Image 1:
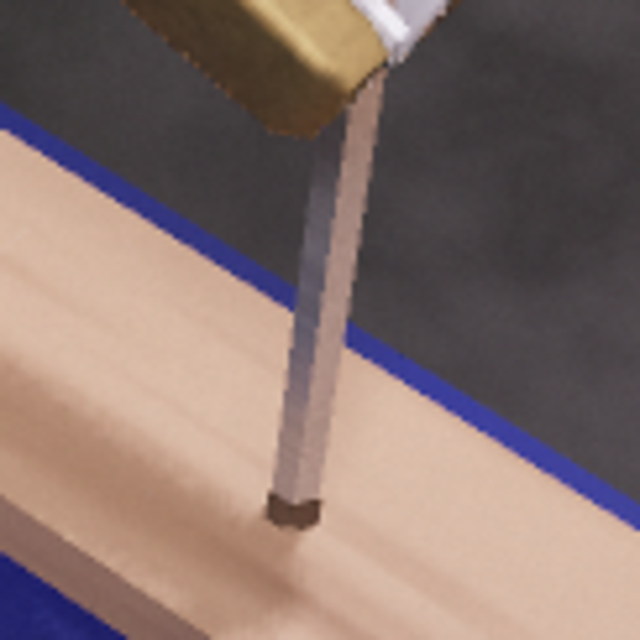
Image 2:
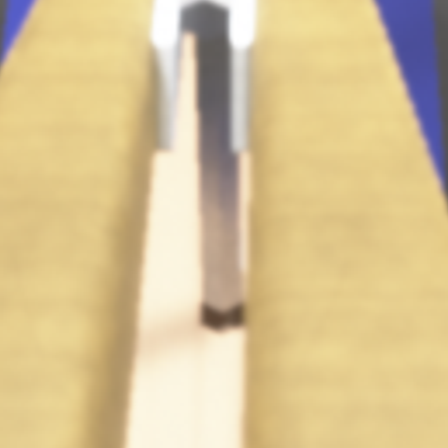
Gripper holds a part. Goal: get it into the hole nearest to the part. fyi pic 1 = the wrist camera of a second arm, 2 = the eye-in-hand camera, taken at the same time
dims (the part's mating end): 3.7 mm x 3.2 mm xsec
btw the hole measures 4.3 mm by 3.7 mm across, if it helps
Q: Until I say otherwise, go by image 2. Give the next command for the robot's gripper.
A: It's lined up and straight, so slide it straight in.
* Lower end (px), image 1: (296, 485)
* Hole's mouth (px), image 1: (293, 509)
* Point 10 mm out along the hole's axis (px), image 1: (307, 413)
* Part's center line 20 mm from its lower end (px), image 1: (326, 277)
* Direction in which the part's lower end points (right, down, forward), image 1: [-0.06, 0.48, 0.87]
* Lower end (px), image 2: (222, 293)
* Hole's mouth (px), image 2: (222, 313)
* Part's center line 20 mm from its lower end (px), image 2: (218, 129)
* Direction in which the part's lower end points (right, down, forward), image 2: [0.00, 0.71, 0.70]
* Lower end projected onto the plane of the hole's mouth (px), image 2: (222, 313)
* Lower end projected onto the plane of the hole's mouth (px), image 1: (293, 509)
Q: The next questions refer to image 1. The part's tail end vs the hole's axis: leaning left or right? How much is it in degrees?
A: 0 degrees
